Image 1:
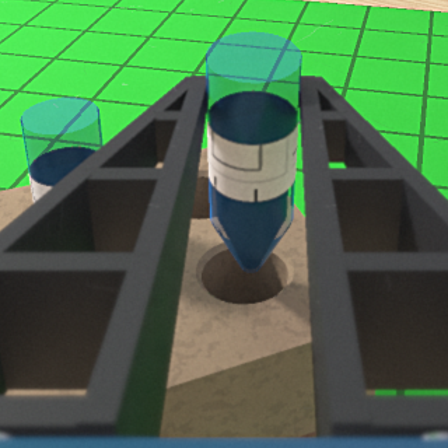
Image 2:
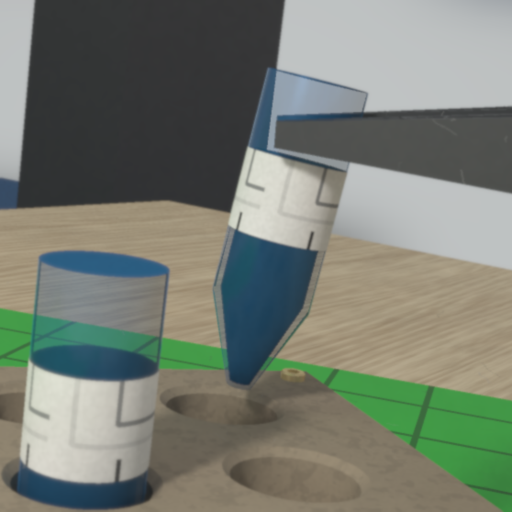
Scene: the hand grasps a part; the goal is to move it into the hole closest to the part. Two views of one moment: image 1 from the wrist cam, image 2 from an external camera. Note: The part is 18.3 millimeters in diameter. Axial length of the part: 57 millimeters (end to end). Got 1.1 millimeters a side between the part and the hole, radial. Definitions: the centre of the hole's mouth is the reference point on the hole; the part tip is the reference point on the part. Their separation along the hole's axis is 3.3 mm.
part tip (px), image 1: (251, 265)
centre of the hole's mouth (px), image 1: (245, 269)
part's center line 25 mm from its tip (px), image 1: (252, 184)
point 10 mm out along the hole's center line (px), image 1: (244, 235)
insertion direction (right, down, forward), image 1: [-0.01, 0.89, 0.45]
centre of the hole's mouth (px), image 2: (222, 403)
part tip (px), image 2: (238, 385)
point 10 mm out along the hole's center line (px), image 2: (228, 350)
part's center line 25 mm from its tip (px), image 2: (272, 255)
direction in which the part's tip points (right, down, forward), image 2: [-0.24, 0.96, 0.14]
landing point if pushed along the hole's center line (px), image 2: (236, 403)
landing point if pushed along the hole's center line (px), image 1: (251, 276)

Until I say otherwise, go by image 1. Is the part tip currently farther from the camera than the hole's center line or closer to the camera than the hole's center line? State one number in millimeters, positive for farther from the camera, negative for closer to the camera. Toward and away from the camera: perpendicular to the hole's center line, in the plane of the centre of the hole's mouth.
-3

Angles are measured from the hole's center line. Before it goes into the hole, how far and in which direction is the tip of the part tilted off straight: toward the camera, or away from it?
7° away from the camera

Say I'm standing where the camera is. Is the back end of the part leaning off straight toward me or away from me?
Toward

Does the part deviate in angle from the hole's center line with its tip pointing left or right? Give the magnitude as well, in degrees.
1° left

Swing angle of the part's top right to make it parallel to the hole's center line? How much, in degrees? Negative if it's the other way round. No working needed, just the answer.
-1

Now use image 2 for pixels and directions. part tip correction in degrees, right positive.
7

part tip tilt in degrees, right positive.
-7
